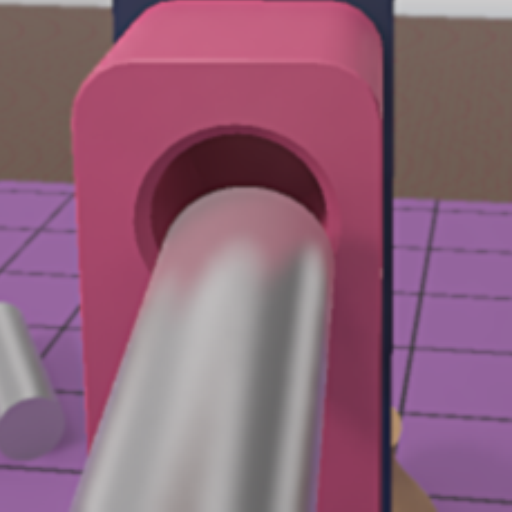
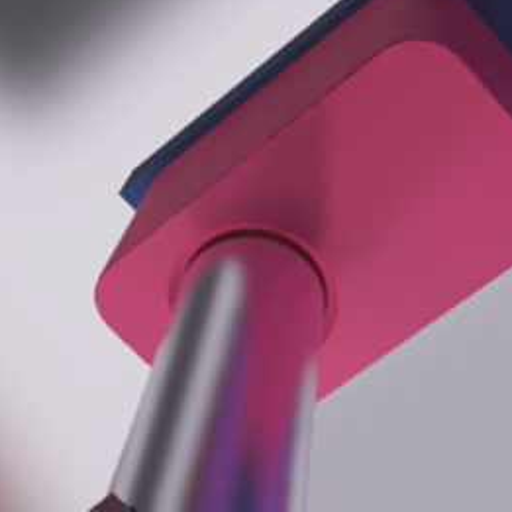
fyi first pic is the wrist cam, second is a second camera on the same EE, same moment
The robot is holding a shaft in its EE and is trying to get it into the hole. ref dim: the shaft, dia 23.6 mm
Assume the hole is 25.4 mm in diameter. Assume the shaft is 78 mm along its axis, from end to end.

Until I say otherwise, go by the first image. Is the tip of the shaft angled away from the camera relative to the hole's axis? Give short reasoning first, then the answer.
Tip at (247, 266)
30 mm back along its center line: (220, 399)
If it were straight, that would be at (218, 381)
The difference has a component of 18.2 px away from the camera
At about 8.1 px/mm, that's 18.2 / 8.1 = 2.2 mm
Its back end leans asin(2.2 / 30) = 4° that way, so its tip points towards the camera
Final answer: no

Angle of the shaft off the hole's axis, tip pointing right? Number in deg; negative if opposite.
-1

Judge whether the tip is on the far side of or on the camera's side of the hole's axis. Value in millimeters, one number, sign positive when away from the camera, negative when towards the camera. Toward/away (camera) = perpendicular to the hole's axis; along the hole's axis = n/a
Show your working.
The first image: tip at (247, 266), hole at (237, 223)
The second image: tip at (251, 303), hole at (252, 299)
Let g be the gap along the axis, d the offset away from the first image's camera, and s the offset to the right in the first image
s ≈ 3.0 mm
In the first image it looks 5.1 mm out along the axis: 0.4 g + 0.92 d - 0.02 s = 5.1
In the second image it looks 0.6 mm out along the axis: 0.56 g - 0.55 d - 0.61 s = 0.6
Solving: g = 6.9 mm, d = 2.6 mm
Final answer: 2.6
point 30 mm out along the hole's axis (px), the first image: (207, 324)
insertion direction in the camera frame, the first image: [0.00, -0.20, 0.98]
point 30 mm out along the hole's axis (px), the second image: (217, 417)
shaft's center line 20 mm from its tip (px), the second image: (235, 375)
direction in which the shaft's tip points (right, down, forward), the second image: [0.00, -0.27, 0.96]
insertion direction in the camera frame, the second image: [0.06, -0.32, 0.94]
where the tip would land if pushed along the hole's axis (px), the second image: (258, 280)
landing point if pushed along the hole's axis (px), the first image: (253, 245)

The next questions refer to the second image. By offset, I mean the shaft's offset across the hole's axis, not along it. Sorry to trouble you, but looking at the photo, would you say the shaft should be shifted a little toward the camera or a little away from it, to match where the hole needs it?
away

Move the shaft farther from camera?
Yes
